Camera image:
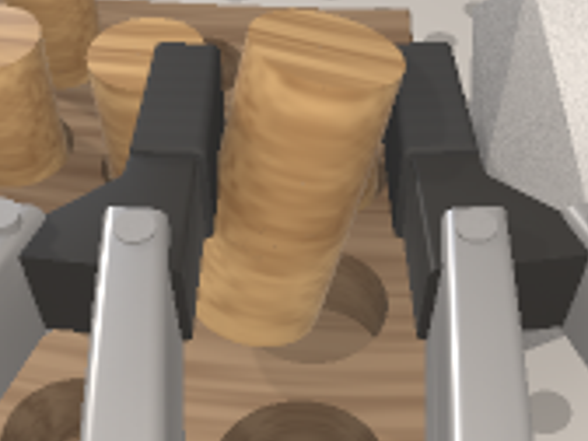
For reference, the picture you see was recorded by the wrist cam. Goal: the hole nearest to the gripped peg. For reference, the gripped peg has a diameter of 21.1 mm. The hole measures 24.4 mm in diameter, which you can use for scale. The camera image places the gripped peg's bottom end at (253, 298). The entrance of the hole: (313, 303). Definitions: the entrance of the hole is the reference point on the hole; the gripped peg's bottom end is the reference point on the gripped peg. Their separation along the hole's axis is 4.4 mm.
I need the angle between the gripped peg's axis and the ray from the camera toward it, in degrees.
45°

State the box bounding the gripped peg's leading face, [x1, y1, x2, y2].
[186, 254, 318, 346]

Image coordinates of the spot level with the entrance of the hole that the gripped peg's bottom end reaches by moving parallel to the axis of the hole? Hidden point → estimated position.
(254, 313)

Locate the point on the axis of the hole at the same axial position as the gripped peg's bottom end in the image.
(313, 288)

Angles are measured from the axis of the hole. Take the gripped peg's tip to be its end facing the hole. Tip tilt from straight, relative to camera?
9° toward the camera.

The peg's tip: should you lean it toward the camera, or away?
away

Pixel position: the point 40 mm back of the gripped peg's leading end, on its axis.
(313, 95)

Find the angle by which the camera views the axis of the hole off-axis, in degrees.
35°

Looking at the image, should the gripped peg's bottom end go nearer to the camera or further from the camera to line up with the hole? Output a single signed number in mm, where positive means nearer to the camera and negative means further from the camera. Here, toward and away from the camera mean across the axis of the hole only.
-2

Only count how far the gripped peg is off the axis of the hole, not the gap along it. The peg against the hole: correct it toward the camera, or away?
away

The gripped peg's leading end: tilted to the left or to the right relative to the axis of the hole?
left

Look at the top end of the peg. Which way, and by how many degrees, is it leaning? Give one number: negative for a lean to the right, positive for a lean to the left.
-14°
